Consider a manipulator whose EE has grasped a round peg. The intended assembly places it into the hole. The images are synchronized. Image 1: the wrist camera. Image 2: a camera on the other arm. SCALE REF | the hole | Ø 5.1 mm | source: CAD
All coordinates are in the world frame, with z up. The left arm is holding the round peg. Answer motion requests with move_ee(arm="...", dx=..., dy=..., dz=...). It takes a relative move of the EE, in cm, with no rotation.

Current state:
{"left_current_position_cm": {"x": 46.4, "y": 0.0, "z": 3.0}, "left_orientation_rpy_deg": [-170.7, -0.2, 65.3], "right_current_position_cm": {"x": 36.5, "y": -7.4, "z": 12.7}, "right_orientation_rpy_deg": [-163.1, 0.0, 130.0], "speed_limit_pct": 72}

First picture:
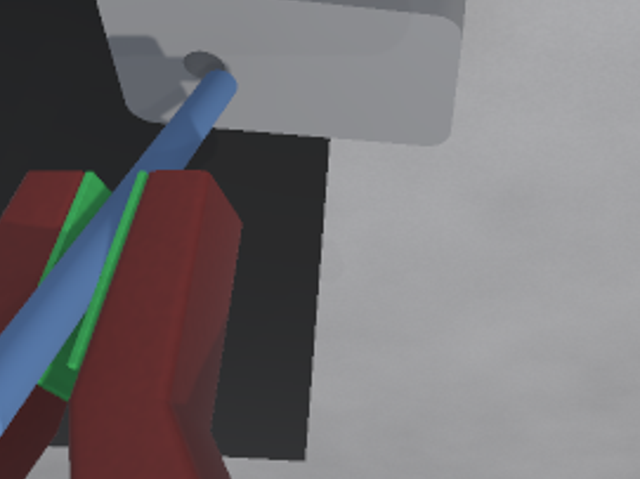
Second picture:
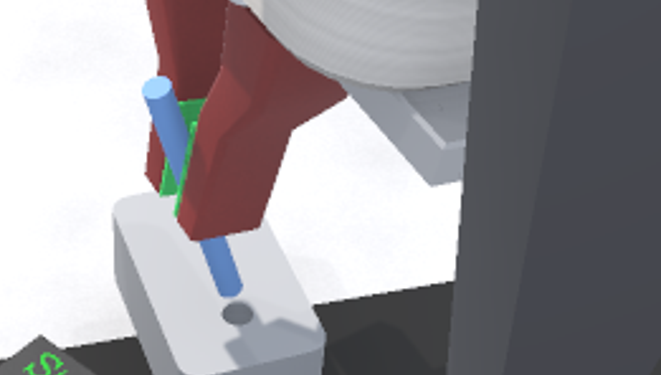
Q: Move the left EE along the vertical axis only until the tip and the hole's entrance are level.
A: move_ee(arm="left", dx=0.0, dy=0.0, dz=-0.3)
